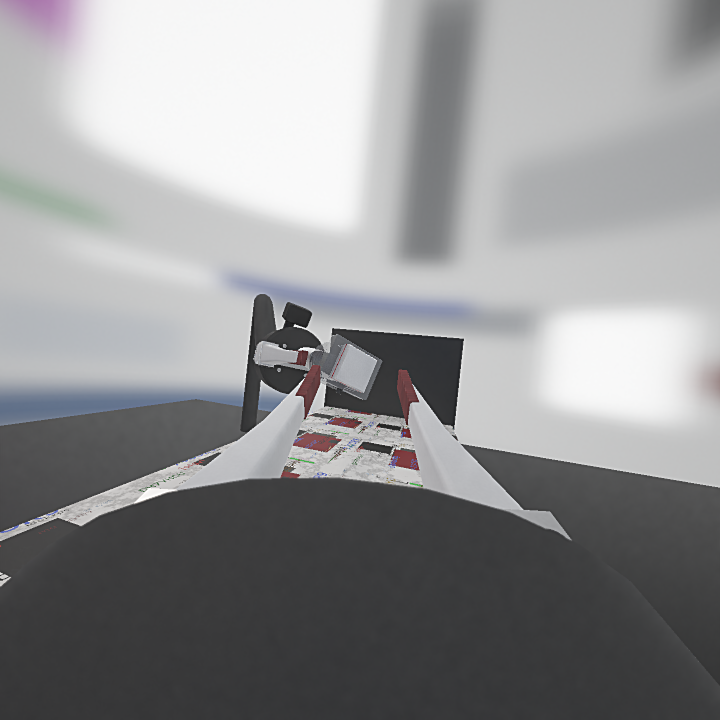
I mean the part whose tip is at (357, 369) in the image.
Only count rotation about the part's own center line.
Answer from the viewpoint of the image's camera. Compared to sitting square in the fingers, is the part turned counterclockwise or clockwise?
clockwise
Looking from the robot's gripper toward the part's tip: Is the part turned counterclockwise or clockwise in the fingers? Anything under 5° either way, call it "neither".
counterclockwise
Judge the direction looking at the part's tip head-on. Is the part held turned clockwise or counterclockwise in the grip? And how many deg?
13° clockwise
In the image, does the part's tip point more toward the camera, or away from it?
toward
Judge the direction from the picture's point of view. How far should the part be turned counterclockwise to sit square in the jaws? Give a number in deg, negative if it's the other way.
+13
